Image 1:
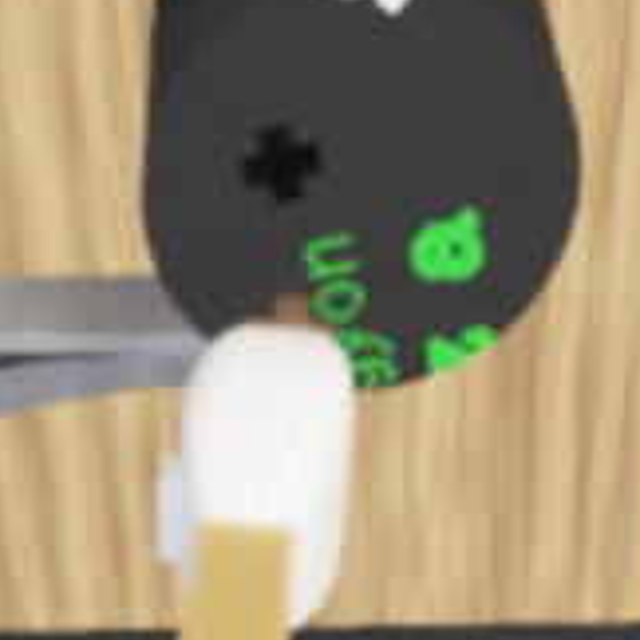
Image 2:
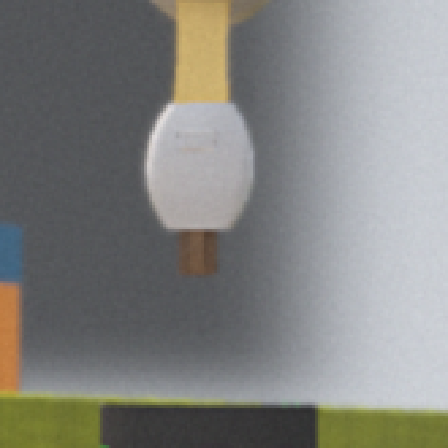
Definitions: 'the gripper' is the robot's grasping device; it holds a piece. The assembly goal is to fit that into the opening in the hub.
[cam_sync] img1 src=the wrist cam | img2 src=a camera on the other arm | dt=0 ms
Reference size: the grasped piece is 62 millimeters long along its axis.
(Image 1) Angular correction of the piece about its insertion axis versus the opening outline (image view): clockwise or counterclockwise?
counterclockwise

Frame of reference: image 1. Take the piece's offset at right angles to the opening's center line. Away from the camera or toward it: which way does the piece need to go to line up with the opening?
toward

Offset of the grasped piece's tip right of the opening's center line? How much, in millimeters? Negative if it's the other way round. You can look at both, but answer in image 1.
0.3

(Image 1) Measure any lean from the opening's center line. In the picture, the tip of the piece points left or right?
right

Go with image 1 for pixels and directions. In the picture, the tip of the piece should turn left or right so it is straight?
left

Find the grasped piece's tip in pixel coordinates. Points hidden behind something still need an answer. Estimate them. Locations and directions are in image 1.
x=293, y=331

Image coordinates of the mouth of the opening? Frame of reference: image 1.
x=281, y=165

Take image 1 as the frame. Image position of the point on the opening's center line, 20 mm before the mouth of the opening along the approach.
x=287, y=320

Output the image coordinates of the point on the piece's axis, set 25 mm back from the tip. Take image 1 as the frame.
x=243, y=589

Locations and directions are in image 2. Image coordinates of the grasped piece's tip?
x=197, y=274

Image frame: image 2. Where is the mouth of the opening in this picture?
x=185, y=404

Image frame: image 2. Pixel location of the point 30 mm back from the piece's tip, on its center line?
x=202, y=59

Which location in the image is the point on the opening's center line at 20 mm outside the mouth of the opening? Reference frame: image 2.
x=186, y=264

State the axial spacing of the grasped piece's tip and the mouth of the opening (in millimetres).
18.6 mm

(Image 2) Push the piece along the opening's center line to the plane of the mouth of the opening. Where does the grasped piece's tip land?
x=197, y=404

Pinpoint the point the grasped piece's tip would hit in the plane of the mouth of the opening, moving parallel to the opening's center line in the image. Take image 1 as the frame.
x=286, y=187

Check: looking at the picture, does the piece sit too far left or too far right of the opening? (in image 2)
Too far right

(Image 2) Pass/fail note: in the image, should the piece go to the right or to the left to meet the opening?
To the left
